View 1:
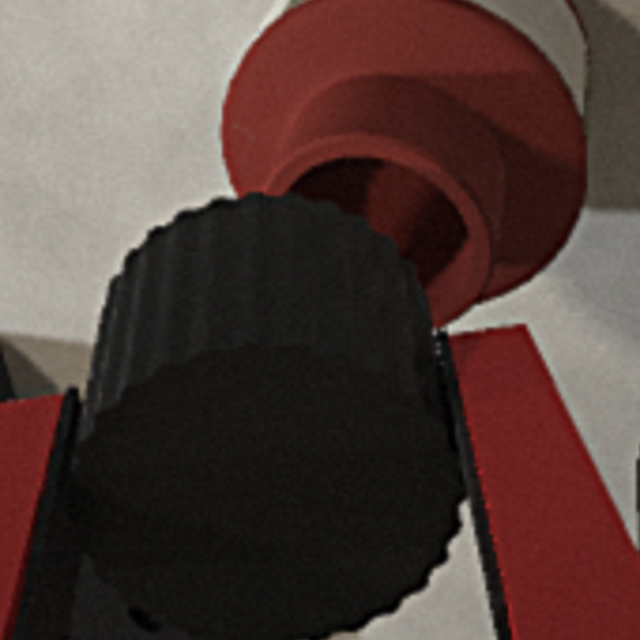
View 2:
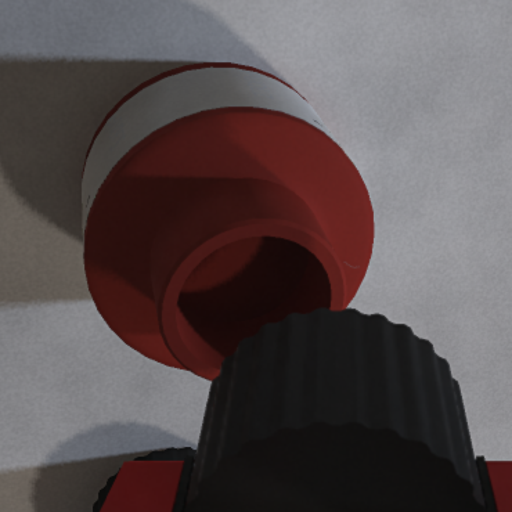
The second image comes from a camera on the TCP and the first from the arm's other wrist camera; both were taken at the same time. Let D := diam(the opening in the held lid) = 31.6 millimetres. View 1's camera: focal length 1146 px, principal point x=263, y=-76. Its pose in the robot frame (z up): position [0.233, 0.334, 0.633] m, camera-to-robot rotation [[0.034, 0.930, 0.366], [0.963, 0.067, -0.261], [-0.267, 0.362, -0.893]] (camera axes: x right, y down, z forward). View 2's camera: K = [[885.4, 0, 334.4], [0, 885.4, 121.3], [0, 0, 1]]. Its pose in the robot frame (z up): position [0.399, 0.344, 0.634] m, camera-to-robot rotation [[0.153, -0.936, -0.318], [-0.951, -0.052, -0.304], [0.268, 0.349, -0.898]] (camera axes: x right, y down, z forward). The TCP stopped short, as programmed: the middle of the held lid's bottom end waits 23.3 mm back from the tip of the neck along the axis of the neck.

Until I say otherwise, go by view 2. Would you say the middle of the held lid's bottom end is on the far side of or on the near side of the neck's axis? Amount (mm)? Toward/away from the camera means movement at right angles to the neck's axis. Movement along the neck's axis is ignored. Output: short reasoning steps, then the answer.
View 2: leading end at x=335, y=419, neck at x=255, y=306
View 1: leading end at x=266, y=333, neck at x=371, y=241
Let g be the gap along the axis, d the offset away from view 2's camera, and s the offset to the right in view 2
s ≈ 5.0 mm
In view 2 it looks 18.4 mm out along the axis: 0.56 g + 0.83 d - 0.03 s = 18.4
In view 1 it looks 12.9 mm out along the axis: 0.62 g - 0.61 d + 0.49 s = 12.9
Solving: g = 23.3 mm, d = 6.6 mm
So: far side, 6.6 mm
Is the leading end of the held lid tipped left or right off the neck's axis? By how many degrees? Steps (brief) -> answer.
Leading end at x=335, y=419
10 mm back along its center line: x=335, y=469
If it were straight, that would be at x=355, y=469
The difference has a component of 19.6 px left
At about 7.78 px/mm, that's 19.6 / 7.78 = 2.5 mm
Its back end leans asin(2.5 / 10) = 14° that way, so its leading end points right
So: right, 14°
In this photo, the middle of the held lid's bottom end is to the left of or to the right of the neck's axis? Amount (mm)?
right, 5.0 mm
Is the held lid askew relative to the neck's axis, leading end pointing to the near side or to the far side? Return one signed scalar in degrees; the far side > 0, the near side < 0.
6
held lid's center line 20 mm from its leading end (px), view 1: x=266, y=479
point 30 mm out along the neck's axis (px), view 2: x=299, y=430
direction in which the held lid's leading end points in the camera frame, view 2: [0.00, -0.34, 0.94]
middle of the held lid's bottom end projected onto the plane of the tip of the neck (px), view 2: x=296, y=326
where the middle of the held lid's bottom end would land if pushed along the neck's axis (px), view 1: x=314, y=208
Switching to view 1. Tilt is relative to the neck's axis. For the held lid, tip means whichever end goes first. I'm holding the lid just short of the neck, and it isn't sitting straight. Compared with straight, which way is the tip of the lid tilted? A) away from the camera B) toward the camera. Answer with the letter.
A
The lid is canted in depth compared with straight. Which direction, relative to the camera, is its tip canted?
Away from the camera
